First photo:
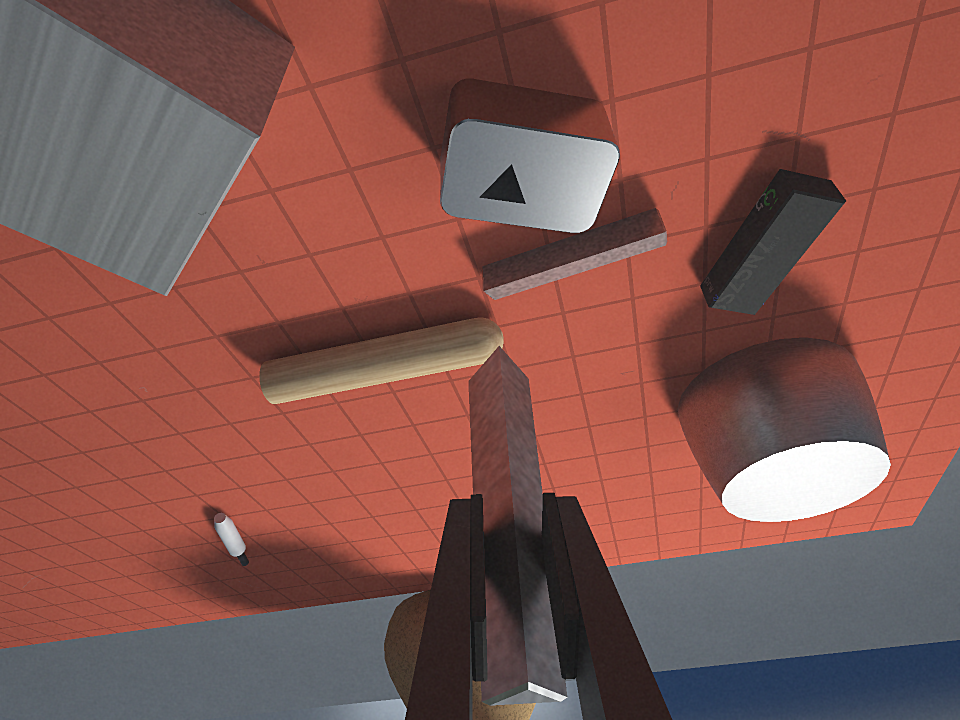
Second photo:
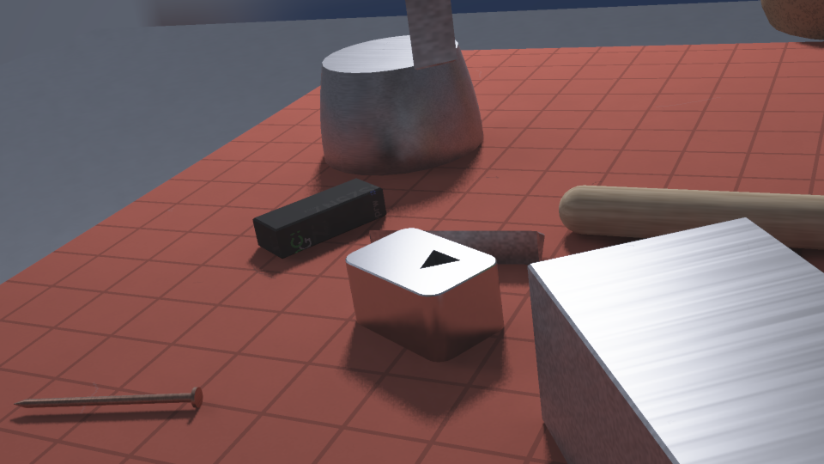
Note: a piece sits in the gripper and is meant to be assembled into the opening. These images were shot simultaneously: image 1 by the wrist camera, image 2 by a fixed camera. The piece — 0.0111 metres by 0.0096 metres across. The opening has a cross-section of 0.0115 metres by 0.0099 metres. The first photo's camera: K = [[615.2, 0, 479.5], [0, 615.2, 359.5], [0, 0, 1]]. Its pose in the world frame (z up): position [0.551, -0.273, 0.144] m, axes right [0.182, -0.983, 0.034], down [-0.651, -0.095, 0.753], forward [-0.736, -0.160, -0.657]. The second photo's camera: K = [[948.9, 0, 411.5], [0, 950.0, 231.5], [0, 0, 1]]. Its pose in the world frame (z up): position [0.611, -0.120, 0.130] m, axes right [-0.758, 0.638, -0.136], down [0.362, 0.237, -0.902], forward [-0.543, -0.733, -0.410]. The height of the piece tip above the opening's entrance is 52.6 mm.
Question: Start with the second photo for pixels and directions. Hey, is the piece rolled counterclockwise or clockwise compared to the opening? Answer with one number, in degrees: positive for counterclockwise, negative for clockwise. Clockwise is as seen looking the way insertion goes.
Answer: +11
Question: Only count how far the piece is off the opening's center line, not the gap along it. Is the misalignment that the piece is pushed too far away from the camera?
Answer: No
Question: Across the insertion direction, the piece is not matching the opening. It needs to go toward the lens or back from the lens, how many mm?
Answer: Back from the lens, 1 mm.
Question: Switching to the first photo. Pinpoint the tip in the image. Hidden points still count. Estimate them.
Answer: (498, 366)
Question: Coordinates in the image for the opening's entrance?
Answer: (505, 188)
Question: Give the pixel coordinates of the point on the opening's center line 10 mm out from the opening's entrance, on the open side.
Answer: (508, 214)
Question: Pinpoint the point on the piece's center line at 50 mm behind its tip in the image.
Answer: (523, 668)
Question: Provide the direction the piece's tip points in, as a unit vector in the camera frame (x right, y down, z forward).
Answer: [-0.05, -0.77, 0.64]
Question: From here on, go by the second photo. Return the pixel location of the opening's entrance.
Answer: (438, 259)
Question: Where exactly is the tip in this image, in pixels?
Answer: (431, 64)
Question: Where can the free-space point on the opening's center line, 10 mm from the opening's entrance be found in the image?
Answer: (433, 225)
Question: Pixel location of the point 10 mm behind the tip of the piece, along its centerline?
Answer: (425, 22)
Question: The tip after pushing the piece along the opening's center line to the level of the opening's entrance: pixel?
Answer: (456, 259)
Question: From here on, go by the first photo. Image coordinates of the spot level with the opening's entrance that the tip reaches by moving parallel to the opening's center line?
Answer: (486, 197)
